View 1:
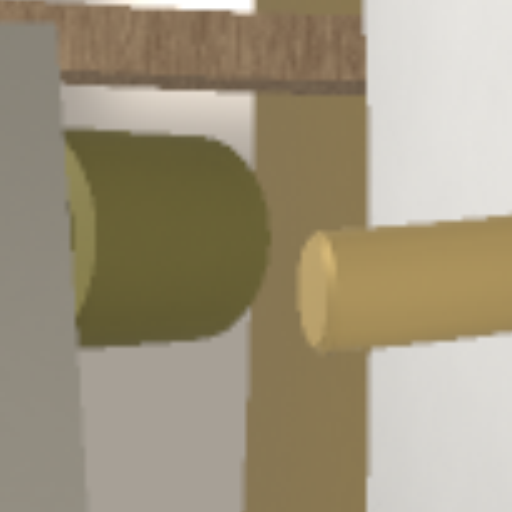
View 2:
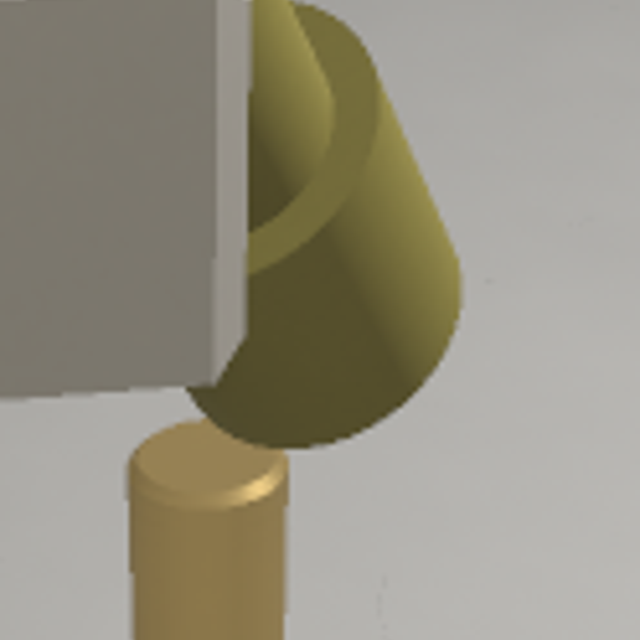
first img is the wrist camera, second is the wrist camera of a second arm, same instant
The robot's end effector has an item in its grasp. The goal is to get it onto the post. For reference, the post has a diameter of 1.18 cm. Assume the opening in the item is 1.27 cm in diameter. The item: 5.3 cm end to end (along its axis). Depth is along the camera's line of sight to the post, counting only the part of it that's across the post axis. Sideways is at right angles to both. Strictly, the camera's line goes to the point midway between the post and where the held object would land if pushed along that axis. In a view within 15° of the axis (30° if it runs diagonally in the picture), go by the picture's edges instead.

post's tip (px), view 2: (207, 455)
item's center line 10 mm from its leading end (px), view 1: (116, 238)
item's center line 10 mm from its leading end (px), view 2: (273, 240)
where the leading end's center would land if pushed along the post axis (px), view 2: (314, 448)
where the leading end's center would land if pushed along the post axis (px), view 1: (296, 233)
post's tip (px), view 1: (312, 292)
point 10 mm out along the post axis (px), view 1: (206, 299)
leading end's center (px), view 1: (195, 238)
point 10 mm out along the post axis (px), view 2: (206, 329)
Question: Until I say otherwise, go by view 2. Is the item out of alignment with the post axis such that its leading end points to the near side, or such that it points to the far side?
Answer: far side
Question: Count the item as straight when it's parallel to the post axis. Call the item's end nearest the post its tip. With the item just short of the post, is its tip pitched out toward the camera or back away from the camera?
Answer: Back away from the camera
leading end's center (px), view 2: (318, 320)
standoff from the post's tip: 10 mm
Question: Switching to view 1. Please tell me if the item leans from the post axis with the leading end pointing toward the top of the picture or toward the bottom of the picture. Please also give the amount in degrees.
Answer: 0 degrees
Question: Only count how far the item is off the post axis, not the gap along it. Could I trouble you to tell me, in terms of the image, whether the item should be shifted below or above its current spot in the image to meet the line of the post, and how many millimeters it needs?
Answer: Below, 6 mm
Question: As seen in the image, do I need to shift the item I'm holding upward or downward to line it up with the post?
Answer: downward
